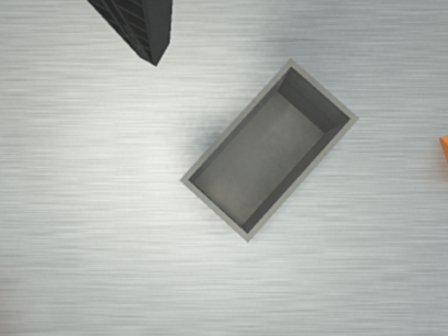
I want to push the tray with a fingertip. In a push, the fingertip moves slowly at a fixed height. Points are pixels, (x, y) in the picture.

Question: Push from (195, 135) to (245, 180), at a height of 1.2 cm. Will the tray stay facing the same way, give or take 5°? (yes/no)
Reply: no
